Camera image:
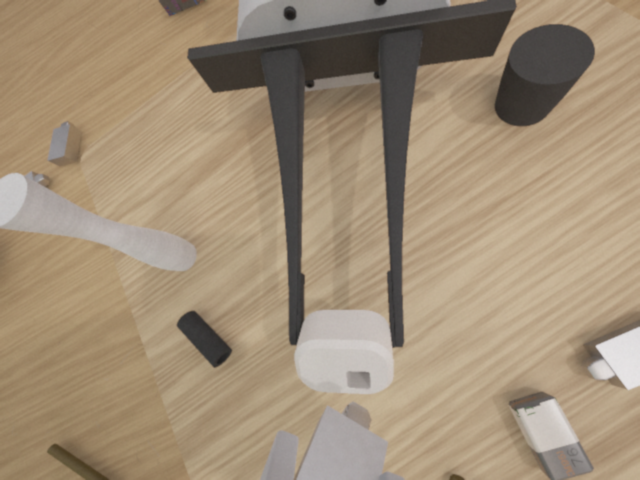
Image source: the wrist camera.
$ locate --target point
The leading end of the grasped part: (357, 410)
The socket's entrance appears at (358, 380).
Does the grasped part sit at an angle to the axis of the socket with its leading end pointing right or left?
right

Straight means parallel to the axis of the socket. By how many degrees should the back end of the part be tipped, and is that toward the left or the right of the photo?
15°, toward the right.

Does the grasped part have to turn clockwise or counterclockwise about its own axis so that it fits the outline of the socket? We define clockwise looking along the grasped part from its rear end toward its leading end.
counterclockwise

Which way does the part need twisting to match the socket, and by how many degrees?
Counterclockwise, 24°

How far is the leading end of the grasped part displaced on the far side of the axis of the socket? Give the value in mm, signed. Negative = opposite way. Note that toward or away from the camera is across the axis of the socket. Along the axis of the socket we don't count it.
-3.5

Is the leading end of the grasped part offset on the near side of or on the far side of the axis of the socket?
near side
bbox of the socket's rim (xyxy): [346, 371, 370, 389]
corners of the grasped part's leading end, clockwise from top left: (352, 400), (368, 410), (362, 419), (347, 409)
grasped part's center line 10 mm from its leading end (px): (346, 446)
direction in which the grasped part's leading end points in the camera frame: [0.39, -0.41, 0.83]
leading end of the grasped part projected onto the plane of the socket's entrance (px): (358, 371)
